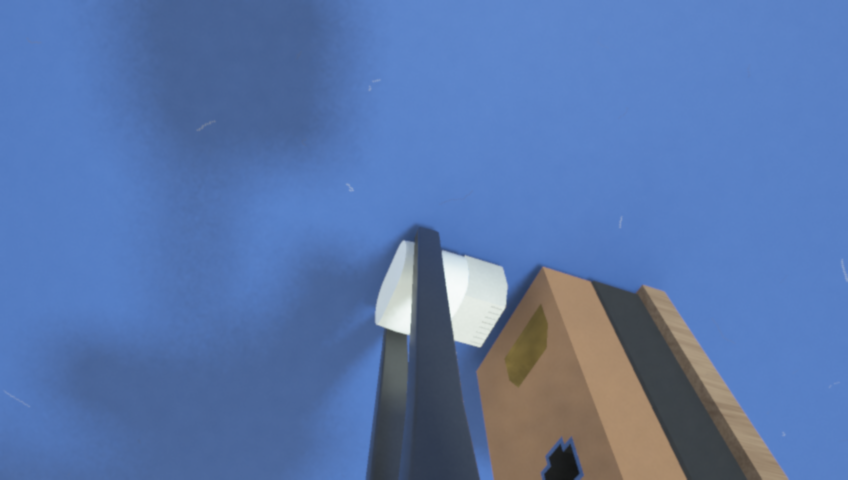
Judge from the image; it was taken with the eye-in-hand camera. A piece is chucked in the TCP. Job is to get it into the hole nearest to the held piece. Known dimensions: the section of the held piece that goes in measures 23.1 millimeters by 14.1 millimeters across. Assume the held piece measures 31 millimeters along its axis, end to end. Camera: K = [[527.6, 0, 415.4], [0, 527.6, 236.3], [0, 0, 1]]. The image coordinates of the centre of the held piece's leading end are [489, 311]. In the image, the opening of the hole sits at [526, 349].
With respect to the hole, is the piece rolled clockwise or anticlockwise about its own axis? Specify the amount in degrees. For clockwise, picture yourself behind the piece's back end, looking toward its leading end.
0.0 degrees
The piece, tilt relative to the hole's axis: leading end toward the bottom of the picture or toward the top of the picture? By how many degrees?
0.1 degrees down
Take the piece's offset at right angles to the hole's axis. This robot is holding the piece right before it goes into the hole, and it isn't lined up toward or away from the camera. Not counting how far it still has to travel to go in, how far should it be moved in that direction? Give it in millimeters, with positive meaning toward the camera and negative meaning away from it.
+7.5 mm
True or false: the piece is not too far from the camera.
False
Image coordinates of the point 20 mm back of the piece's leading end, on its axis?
[426, 293]
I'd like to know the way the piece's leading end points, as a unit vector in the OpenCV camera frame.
[0.93, 0.29, 0.22]
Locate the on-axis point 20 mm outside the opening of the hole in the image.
[462, 331]
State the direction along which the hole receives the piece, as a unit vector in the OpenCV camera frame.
[0.93, 0.29, 0.21]
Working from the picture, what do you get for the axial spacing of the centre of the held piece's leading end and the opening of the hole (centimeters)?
1.07
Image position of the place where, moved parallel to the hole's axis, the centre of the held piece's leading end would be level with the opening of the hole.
[521, 320]
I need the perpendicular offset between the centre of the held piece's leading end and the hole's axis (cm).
1.08
